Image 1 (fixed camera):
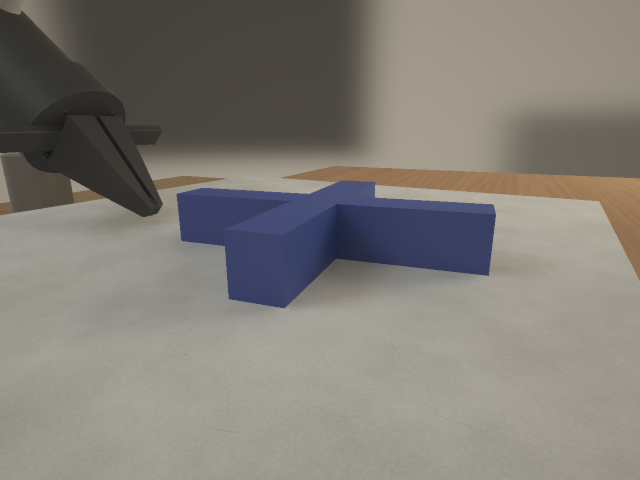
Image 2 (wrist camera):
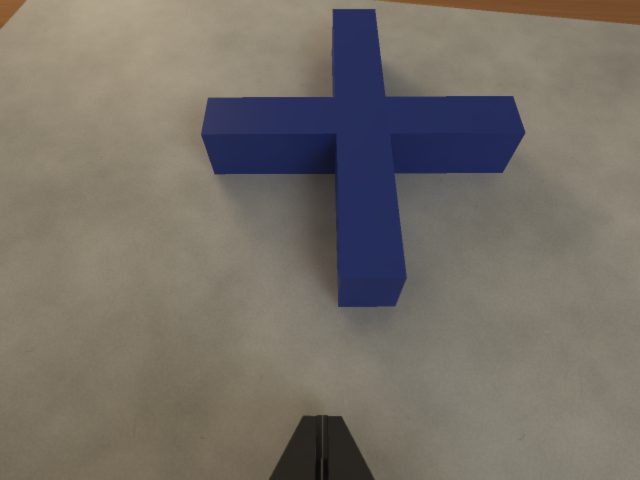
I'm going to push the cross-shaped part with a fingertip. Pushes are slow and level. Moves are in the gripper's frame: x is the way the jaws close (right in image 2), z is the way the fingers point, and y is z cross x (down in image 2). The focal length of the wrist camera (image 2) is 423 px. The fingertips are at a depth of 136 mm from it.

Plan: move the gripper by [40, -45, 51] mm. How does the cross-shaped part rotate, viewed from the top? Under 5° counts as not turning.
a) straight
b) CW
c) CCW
c
